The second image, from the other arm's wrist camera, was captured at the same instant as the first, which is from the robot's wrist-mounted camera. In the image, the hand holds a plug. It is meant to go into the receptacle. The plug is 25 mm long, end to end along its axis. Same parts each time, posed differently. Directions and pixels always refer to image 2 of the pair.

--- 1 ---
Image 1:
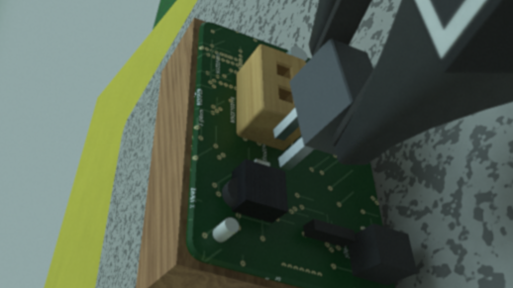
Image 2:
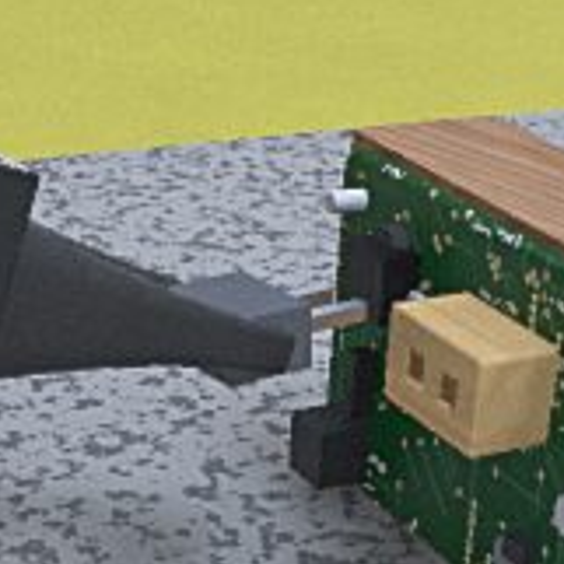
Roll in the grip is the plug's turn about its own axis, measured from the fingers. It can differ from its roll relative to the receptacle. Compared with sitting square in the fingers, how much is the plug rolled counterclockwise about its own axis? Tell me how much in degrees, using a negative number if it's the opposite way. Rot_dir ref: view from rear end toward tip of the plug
-4.5
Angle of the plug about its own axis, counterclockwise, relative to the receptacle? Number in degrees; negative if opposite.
+3.2
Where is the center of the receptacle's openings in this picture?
(429, 379)

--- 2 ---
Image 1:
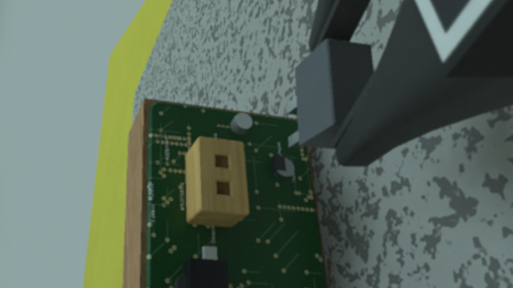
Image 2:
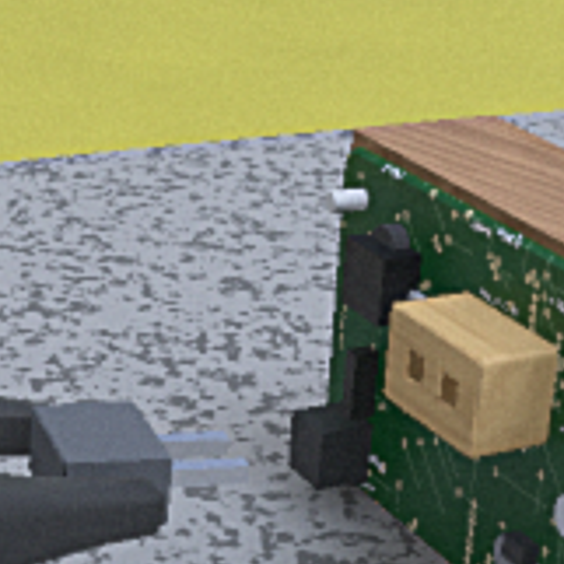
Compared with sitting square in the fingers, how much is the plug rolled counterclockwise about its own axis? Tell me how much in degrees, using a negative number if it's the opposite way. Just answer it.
-0.8
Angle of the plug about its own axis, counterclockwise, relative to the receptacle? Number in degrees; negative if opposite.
0.0
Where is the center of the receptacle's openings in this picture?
(429, 379)

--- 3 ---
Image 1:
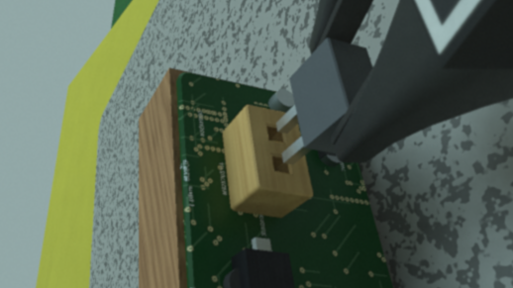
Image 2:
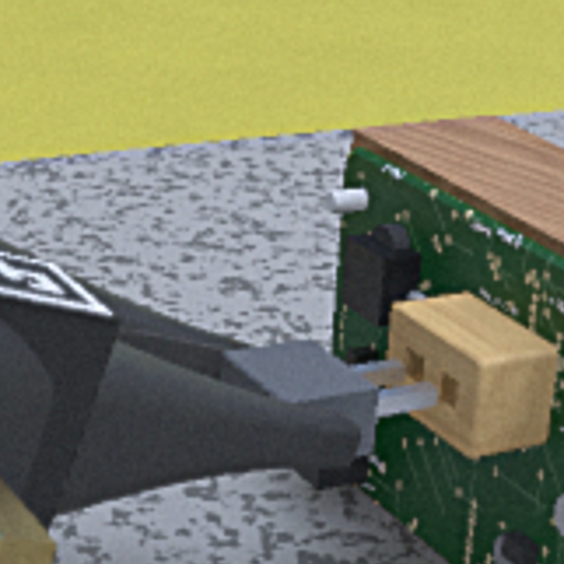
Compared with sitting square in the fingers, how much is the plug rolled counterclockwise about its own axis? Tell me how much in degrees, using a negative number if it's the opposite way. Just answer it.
0.0
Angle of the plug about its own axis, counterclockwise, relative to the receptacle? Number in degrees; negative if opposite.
0.0
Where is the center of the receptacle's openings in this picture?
(429, 379)

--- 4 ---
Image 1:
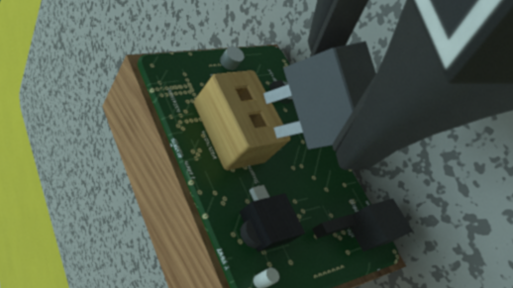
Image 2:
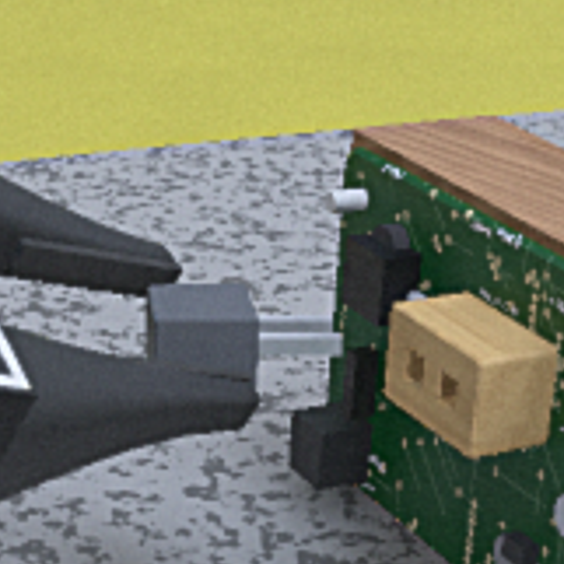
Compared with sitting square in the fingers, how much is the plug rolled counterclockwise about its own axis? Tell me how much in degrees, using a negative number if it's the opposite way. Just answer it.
+27.6
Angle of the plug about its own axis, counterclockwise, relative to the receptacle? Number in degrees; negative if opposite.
+5.7
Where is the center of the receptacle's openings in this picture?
(429, 379)

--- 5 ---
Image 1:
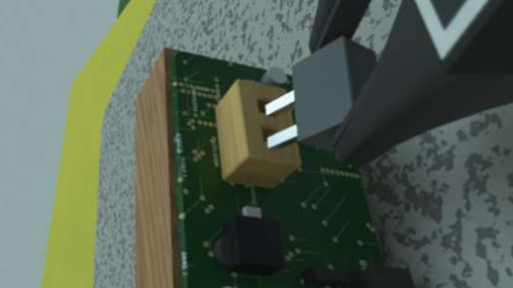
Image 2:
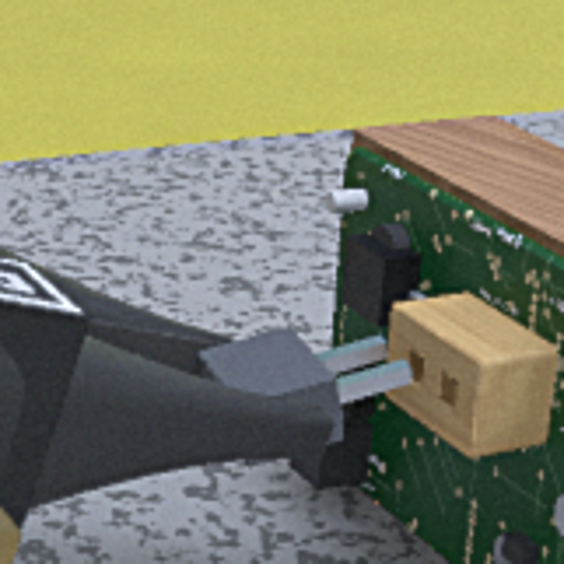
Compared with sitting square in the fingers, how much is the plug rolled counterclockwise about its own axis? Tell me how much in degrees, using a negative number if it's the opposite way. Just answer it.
+1.0
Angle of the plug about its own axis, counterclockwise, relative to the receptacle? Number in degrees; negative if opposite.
0.0
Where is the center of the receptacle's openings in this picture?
(429, 379)

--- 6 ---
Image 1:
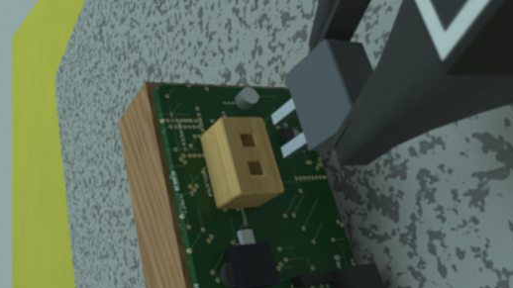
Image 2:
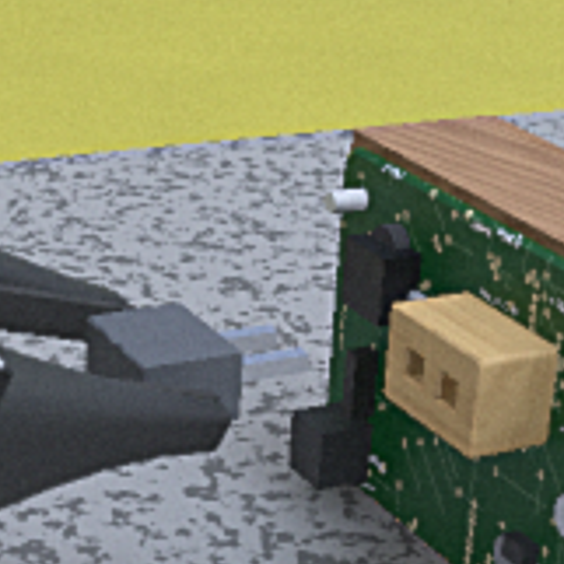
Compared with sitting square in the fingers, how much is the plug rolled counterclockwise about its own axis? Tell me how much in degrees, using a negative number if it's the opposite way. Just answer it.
+11.3
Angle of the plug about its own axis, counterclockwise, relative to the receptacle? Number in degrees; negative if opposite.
-0.5
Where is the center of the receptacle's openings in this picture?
(429, 379)
